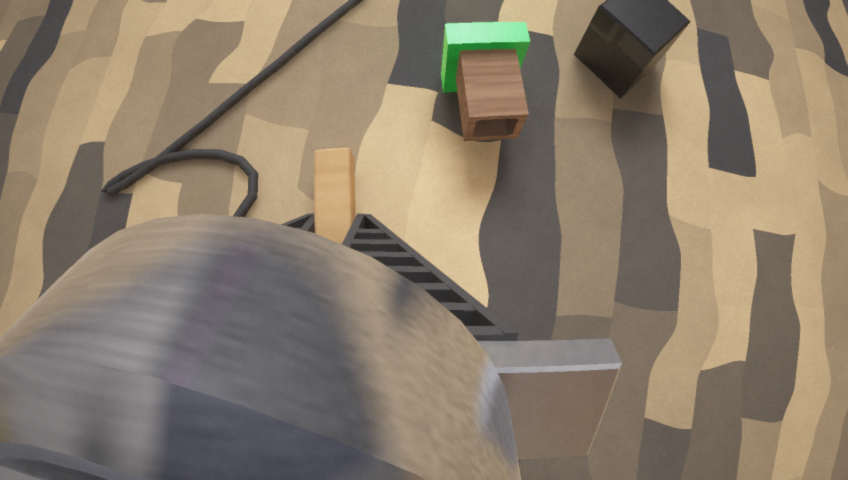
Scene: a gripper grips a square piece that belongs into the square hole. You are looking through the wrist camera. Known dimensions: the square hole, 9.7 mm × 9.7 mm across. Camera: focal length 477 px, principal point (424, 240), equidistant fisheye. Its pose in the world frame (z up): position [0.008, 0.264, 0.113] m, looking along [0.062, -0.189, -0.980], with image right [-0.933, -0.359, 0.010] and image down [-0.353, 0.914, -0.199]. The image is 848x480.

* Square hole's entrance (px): (494, 128)
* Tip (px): (334, 153)
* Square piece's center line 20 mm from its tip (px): (336, 236)
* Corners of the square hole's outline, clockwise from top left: (476, 120), (519, 118), (511, 135), (471, 137)
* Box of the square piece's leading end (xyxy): [313, 147, 354, 160]
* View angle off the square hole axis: 66 degrees
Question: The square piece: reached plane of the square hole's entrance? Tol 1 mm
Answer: Yes
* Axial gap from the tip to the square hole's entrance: 1 mm
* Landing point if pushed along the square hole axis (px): (334, 151)
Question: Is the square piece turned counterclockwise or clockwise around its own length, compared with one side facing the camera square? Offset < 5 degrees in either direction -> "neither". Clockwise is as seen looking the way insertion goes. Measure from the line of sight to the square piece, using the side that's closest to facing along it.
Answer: Counterclockwise
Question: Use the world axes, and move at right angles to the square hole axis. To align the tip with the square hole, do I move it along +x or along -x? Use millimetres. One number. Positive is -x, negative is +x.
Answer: 34
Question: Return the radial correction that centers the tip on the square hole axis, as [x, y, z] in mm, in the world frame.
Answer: [-33.9, -16.5, 6.3]
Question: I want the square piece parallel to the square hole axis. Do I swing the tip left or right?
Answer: Left
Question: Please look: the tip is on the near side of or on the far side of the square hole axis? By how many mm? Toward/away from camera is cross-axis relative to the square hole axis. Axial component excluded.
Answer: Far side, 5 mm
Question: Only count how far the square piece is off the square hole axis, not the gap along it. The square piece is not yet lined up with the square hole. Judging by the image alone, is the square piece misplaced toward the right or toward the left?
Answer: Toward the left
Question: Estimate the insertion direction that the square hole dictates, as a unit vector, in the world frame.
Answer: [0.44, -0.90, 0.00]
